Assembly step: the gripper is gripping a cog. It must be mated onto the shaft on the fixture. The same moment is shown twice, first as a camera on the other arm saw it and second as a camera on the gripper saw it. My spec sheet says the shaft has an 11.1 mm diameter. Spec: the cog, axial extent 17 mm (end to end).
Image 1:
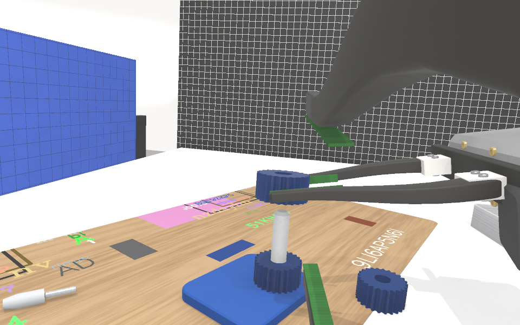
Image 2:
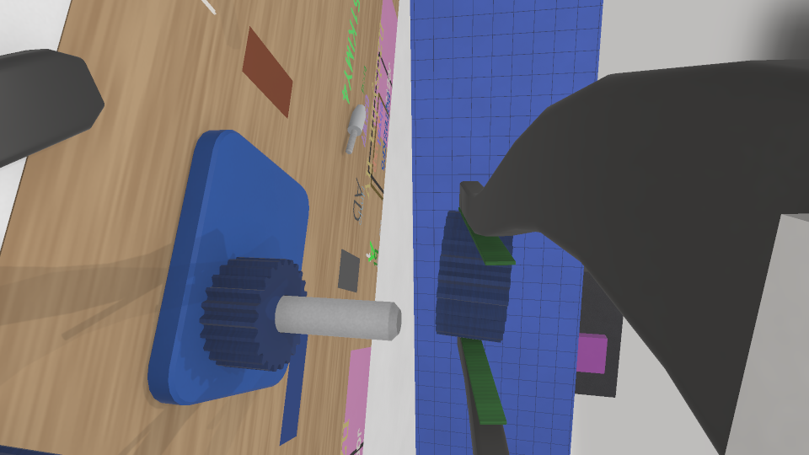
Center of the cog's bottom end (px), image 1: [281, 199]
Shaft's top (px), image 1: [282, 210]
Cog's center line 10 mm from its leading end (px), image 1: [282, 183]
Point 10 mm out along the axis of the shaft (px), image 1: [283, 197]
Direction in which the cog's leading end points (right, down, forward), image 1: [-0.07, 0.99, 0.10]
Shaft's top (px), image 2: [399, 321]
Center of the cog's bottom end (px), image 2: [443, 271]
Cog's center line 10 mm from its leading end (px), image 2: [480, 275]
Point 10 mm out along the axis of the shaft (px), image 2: [433, 324]
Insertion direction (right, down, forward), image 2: [-0.98, -0.02, 0.19]
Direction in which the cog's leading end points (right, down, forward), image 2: [-0.98, -0.09, 0.17]
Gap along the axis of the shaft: 0.0129 m
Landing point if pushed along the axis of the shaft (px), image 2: [397, 269]
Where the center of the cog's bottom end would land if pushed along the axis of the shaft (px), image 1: [279, 218]

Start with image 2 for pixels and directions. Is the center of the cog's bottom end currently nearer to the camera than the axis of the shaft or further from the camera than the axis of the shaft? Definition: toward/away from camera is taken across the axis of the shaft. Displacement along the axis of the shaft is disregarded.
Nearer

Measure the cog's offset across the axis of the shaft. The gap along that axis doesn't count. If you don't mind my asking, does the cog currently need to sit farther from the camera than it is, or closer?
farther

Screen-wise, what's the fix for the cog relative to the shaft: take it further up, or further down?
Take it further down on the screen.

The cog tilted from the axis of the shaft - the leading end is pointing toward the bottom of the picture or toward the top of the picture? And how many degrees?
4 deg up

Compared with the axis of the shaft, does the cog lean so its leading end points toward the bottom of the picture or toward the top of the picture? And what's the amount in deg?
4 deg up

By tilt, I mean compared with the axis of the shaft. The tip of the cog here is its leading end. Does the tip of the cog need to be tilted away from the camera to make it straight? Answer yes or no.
yes
